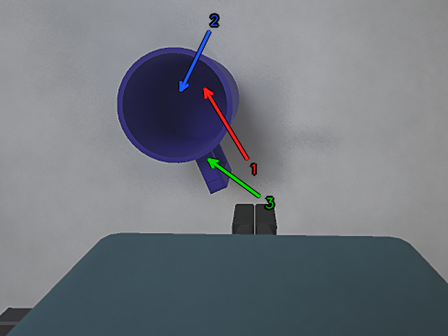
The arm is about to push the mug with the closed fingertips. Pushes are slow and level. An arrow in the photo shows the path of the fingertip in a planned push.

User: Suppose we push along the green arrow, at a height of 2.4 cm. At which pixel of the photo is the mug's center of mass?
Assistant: (192, 108)

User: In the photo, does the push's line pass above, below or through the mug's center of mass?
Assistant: Below it

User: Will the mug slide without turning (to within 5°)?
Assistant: No
